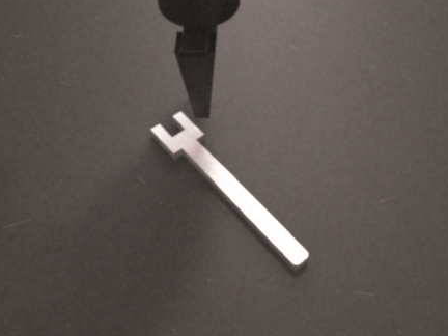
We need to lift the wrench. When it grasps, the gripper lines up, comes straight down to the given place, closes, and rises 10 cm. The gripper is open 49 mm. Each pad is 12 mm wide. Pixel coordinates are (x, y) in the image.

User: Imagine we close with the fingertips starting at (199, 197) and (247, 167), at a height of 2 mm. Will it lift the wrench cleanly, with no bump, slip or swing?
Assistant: Yes
